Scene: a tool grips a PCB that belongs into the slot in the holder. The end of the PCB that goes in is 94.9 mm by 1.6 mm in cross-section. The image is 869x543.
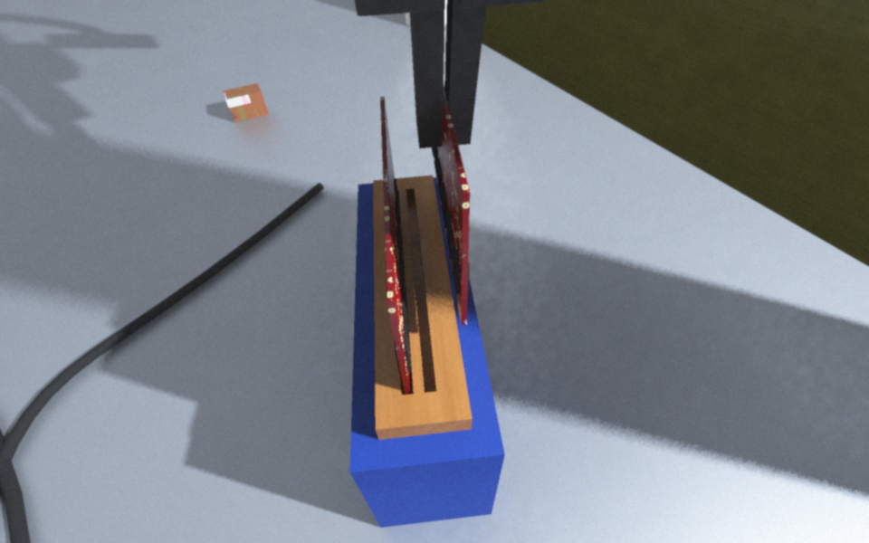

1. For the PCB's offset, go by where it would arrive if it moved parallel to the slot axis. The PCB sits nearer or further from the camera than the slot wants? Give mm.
Further, 14.0 mm.
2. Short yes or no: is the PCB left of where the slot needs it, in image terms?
No
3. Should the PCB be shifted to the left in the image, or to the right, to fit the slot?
It should be shifted to the left.
